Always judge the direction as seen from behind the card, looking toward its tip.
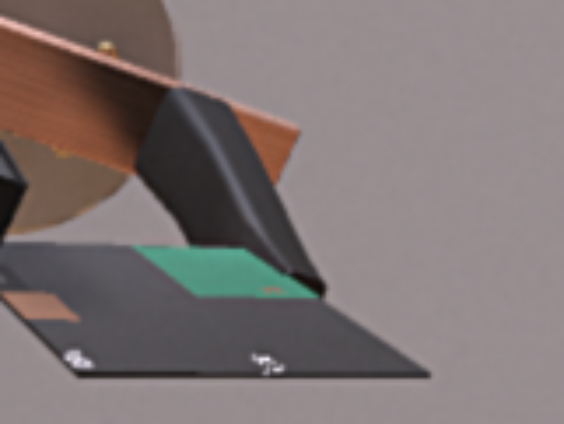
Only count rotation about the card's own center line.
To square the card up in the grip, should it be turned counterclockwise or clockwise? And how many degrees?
Counterclockwise, 16°
